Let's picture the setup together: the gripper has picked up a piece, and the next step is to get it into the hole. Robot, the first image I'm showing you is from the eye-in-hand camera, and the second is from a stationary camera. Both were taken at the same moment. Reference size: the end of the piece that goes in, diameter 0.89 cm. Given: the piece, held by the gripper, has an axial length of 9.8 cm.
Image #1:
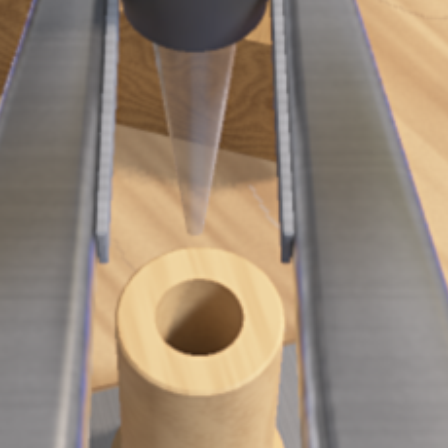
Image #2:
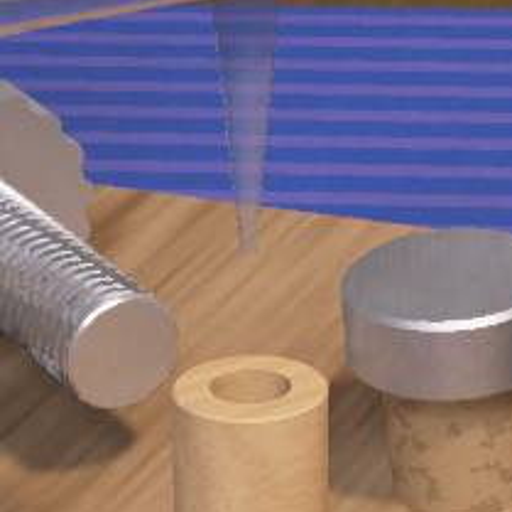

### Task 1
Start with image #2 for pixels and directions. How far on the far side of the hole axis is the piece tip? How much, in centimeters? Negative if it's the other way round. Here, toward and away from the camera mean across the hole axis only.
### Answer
+0.06
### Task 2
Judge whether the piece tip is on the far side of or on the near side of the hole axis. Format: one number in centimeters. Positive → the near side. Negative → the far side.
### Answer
-0.06
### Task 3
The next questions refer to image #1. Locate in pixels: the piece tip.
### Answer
[194, 229]
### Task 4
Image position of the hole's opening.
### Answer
[199, 316]
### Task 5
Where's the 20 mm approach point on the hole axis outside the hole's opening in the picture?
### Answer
[200, 220]
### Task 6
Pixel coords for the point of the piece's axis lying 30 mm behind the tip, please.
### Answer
[194, 51]
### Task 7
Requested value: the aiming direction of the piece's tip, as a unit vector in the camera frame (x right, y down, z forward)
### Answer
[0.00, 0.67, 0.74]
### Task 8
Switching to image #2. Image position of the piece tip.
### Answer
[248, 253]
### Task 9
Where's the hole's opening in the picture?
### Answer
[250, 386]
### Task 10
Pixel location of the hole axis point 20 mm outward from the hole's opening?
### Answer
[249, 243]
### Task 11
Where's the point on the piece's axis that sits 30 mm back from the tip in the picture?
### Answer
[246, 28]
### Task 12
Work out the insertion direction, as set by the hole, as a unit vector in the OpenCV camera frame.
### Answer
[-0.06, 0.94, 0.35]
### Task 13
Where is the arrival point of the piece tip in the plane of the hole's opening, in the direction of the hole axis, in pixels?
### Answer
[248, 384]
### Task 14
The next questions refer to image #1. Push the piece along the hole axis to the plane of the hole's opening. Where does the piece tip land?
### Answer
[193, 316]
